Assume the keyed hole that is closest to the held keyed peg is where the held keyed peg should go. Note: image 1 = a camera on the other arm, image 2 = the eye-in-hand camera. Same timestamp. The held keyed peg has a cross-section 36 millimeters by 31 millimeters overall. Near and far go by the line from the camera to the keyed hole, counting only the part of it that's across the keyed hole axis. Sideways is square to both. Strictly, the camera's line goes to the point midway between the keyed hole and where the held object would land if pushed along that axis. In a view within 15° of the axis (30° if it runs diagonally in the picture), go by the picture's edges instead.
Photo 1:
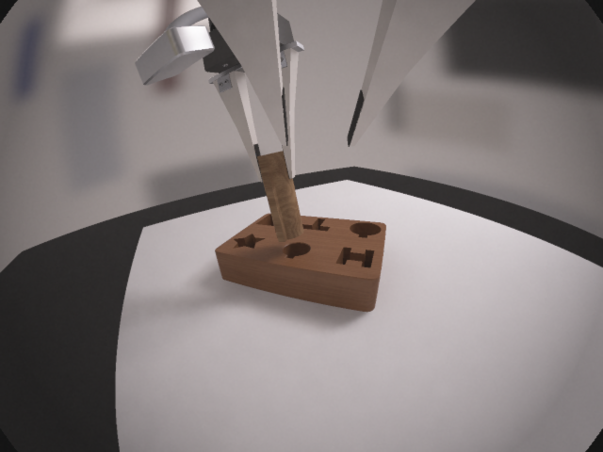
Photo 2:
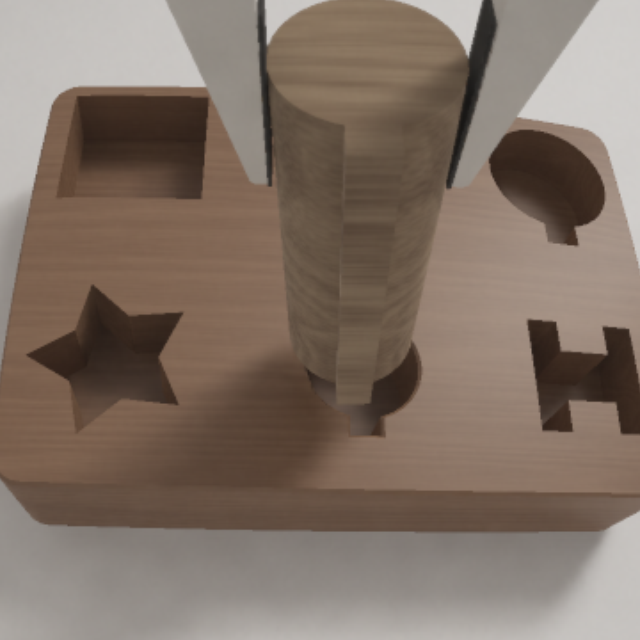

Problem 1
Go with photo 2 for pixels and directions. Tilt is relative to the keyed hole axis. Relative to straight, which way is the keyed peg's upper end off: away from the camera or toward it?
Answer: Its upper end is off toward the camera.

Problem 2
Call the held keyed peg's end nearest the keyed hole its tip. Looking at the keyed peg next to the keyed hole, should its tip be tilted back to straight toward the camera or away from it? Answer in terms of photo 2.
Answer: Its tip should be tilted back toward the camera.

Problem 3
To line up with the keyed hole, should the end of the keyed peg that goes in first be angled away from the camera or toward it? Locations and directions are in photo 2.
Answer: toward

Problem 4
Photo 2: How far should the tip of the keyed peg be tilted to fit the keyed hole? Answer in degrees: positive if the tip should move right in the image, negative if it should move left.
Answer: -7°

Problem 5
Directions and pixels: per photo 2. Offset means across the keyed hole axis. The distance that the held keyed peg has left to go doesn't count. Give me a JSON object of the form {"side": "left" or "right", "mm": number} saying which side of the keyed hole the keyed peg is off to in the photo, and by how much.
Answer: {"side": "left", "mm": 6.4}
